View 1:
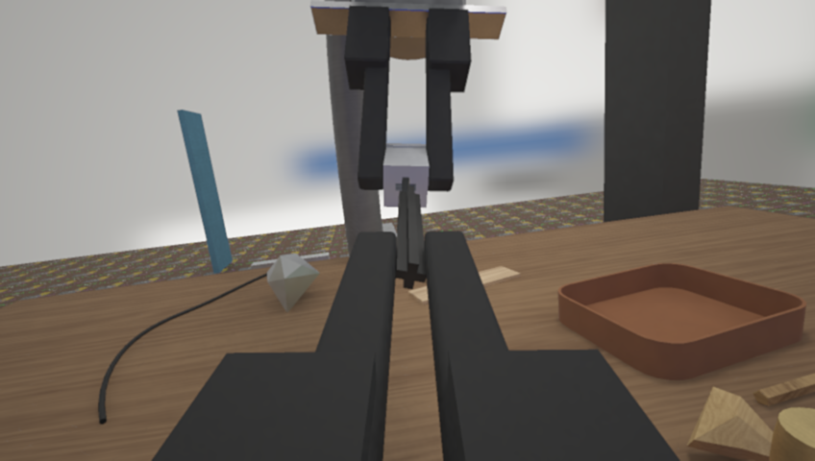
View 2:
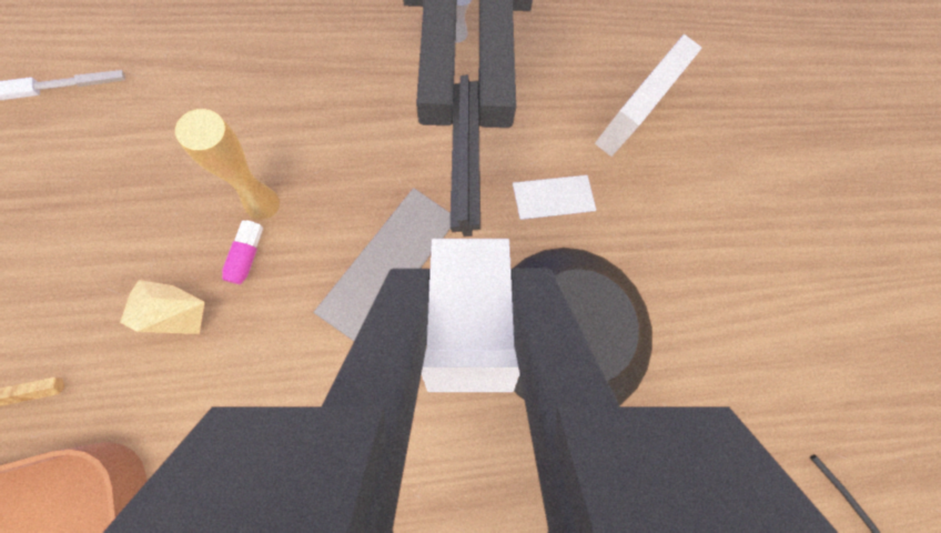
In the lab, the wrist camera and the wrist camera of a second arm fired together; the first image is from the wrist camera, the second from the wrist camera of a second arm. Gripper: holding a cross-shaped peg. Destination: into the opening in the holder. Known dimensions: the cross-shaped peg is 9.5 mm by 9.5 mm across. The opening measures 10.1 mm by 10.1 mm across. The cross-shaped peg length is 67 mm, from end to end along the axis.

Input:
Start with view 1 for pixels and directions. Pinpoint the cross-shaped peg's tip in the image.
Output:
(409, 195)

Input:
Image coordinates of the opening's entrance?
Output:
(405, 187)

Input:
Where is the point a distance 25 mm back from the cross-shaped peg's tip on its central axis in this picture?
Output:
(409, 218)

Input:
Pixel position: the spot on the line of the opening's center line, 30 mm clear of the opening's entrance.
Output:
(405, 212)

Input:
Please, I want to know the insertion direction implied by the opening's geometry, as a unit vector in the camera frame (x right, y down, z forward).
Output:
[0.00, -0.45, 0.89]

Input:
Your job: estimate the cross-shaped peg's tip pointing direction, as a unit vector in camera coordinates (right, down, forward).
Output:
[0.00, -0.45, 0.89]

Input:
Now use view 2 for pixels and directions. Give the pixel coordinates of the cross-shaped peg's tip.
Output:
(465, 228)

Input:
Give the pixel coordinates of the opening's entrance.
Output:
(470, 258)

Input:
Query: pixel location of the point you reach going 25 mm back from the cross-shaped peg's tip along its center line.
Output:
(465, 168)

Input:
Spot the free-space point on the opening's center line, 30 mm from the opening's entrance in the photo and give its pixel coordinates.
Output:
(470, 181)

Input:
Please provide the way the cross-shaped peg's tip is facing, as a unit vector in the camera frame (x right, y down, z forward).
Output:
[0.00, 0.87, -0.48]

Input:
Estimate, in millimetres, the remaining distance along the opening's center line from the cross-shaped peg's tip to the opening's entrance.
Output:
11 mm

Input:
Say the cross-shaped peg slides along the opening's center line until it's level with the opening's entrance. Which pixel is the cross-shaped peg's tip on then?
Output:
(465, 258)

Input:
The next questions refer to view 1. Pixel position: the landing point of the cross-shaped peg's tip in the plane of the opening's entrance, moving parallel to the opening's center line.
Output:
(408, 187)

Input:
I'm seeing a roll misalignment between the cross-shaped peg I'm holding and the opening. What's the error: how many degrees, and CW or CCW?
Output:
10° CW

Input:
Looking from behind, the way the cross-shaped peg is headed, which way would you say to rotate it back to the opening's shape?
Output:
Counterclockwise.

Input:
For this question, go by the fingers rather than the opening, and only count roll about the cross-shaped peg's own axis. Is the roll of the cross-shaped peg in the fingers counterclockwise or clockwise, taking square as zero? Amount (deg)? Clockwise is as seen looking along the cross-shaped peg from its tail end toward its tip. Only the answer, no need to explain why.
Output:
12° clockwise

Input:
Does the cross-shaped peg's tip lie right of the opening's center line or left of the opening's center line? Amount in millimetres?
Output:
2 mm right

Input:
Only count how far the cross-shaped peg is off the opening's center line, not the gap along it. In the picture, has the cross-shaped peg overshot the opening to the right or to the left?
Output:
It has overshot to the right.

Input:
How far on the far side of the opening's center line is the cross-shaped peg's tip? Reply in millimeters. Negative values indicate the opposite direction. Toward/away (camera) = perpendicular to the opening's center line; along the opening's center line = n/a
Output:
0

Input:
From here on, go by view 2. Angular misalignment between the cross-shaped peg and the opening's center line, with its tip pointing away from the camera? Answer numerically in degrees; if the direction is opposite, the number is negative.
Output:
0

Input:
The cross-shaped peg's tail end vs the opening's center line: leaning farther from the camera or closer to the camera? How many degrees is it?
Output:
0°
